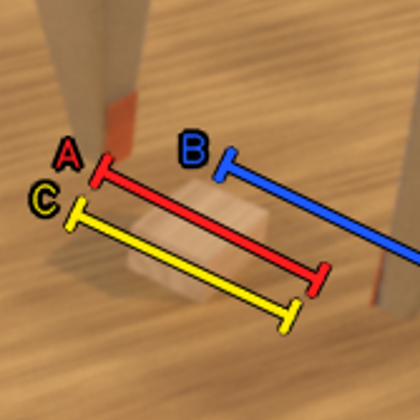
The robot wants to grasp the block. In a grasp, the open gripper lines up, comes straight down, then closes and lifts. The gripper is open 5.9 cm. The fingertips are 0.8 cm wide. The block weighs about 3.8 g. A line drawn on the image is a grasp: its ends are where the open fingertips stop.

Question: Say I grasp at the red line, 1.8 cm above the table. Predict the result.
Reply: The fingers miss it, and close on air.
